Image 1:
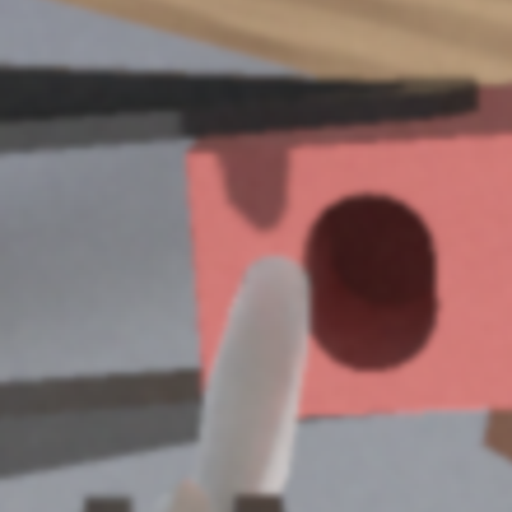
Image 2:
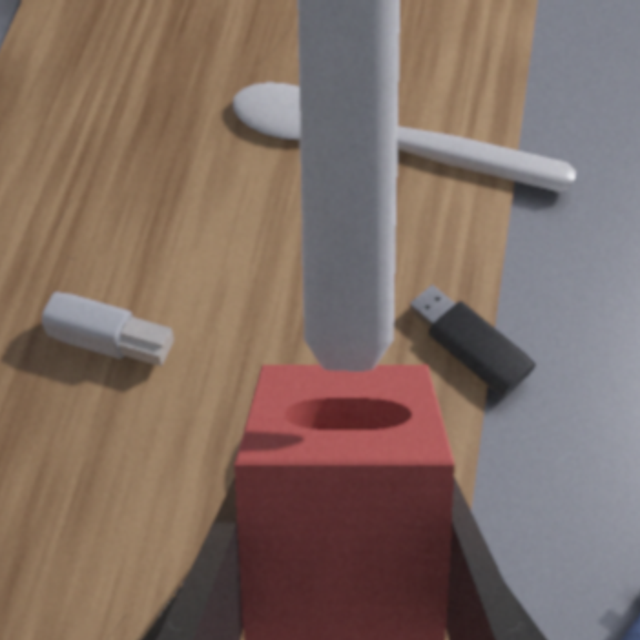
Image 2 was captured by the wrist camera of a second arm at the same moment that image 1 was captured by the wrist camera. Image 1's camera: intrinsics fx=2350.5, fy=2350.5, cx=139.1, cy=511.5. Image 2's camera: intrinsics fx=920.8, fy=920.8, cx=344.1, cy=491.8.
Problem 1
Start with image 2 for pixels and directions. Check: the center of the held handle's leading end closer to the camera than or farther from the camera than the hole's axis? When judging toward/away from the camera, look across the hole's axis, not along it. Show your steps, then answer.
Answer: Leading end at (348, 367), hole at (347, 413)
Gap along the axis ≈ 10.0 mm
Pushed straight in, it lands at (348, 435)
Its miss has a component of 21.9 px closer to the camera
Scale that way ≈ 2.42 px/mm
Offset = 21.9 / 2.42 = 9.0 mm
Answer: closer
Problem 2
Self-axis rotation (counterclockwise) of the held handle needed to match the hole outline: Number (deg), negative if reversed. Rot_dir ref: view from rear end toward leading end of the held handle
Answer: 4
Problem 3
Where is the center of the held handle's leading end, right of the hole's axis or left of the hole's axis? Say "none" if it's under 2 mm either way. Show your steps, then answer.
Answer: Leading end at (348, 367), hole at (347, 413)
Gap along the axis ≈ 10.0 mm
Pushed straight in, it lands at (348, 435)
Its miss has a component of 0.3 px right
Scale that way ≈ 6.8 px/mm
Offset = 0.3 / 6.8 = 0.0 mm
Answer: none
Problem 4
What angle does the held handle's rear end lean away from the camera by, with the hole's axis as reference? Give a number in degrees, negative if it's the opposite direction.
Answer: 3
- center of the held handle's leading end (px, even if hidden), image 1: (275, 307)
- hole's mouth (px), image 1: (370, 283)
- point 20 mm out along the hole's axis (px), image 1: (357, 323)
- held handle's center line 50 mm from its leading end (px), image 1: (246, 430)
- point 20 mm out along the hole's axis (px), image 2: (347, 280)
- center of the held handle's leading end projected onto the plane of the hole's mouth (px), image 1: (285, 287)
